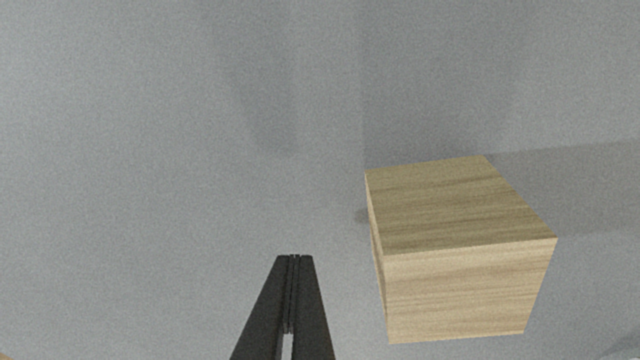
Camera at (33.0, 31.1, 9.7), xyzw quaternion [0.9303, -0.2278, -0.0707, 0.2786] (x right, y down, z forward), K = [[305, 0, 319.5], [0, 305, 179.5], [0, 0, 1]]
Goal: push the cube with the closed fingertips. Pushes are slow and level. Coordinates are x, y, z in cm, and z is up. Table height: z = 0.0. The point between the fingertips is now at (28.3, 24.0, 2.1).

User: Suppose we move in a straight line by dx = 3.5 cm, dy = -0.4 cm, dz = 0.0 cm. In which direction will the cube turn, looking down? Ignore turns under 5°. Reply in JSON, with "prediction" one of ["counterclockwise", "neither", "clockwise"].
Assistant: {"prediction": "clockwise"}

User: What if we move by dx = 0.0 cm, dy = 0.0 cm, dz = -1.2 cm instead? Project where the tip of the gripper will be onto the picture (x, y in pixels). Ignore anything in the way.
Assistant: (297, 235)

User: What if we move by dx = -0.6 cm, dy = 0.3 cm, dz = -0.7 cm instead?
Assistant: (280, 245)

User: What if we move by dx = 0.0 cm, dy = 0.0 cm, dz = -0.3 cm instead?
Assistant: (295, 253)
